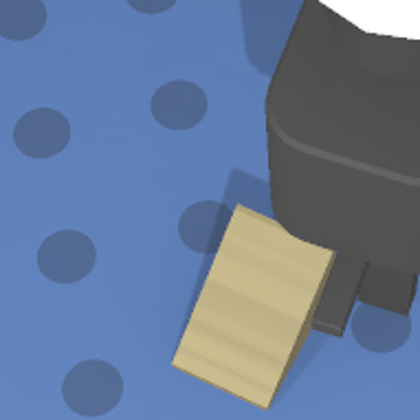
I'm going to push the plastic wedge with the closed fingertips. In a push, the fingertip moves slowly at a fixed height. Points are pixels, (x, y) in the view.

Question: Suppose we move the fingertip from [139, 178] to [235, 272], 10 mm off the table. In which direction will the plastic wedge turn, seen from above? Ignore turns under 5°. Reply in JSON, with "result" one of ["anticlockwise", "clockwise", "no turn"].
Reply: {"result": "no turn"}
